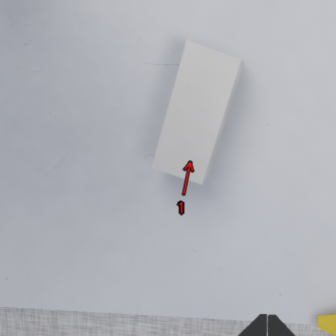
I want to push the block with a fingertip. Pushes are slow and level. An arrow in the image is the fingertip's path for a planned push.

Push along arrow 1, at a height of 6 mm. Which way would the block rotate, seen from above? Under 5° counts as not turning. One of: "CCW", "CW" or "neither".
neither
